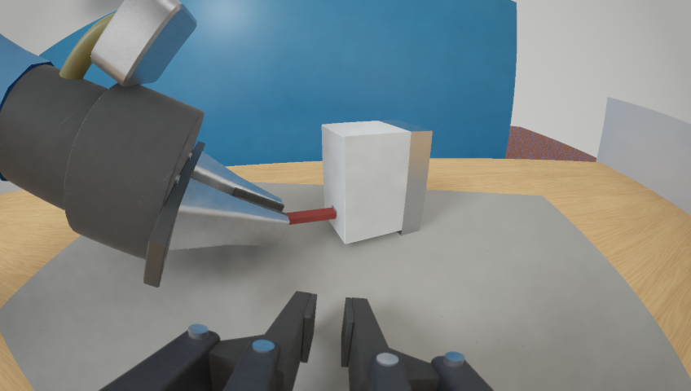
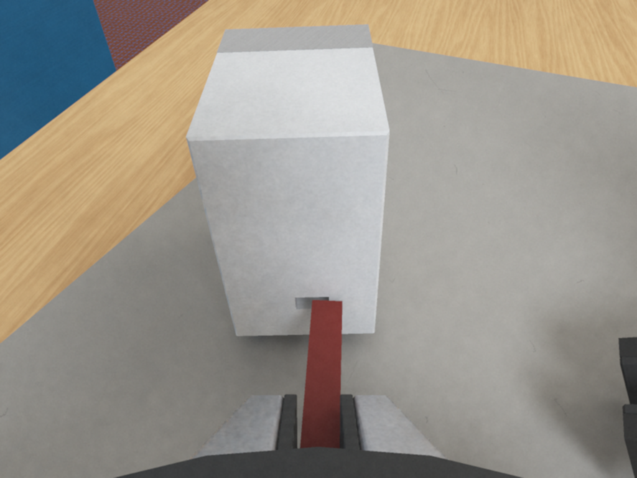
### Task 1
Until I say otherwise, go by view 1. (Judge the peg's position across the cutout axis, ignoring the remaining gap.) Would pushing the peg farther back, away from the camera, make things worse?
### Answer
No
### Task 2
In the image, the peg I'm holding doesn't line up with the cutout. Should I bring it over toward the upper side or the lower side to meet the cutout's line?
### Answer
upper
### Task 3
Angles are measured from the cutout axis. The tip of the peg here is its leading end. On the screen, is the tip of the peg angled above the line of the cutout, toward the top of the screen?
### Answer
No
